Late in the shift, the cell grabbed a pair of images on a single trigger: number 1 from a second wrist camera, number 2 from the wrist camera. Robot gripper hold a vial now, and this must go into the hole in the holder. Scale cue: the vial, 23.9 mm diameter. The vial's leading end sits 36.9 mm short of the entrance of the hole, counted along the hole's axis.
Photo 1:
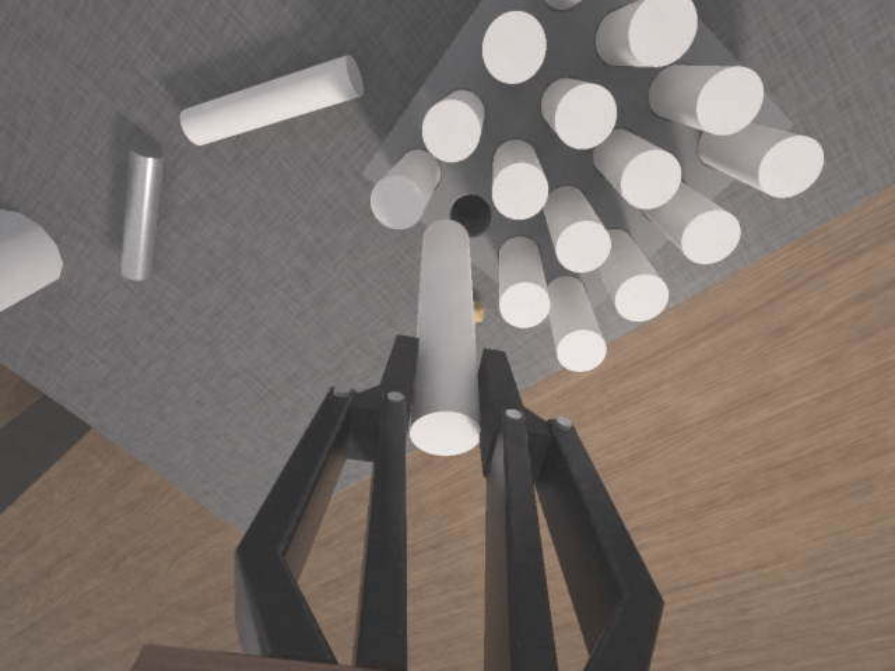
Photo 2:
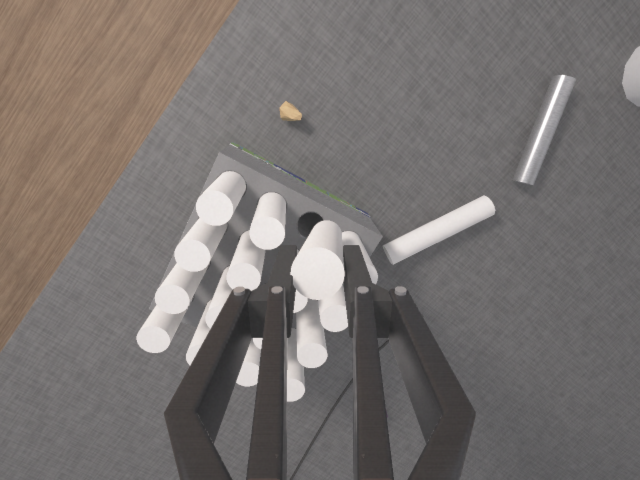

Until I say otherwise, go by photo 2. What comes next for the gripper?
Tilt the vial's rear end 5 degrees to the right and 13 degrees further from the camera, pivoting on its tip. Move the vial 11.0 mm to the left and 2.0 mm further from the camera. Then push it straight in.
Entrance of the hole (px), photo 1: [470, 216]
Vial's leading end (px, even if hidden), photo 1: [445, 239]
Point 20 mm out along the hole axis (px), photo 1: [468, 226]
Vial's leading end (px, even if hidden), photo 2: [326, 235]
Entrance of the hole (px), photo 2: [311, 225]
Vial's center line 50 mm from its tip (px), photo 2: [324, 246]
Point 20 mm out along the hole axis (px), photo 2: [312, 233]
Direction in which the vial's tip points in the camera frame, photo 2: [0.05, -0.15, 0.99]
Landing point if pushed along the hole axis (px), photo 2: [322, 221]
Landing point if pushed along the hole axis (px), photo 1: [451, 219]

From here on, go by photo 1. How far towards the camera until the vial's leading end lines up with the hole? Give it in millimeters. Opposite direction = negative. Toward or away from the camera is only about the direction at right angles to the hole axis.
4.6

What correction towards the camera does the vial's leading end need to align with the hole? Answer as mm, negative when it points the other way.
4.6

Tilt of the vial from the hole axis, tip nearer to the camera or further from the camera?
Nearer

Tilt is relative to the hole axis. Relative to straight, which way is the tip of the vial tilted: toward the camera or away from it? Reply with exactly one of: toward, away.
toward
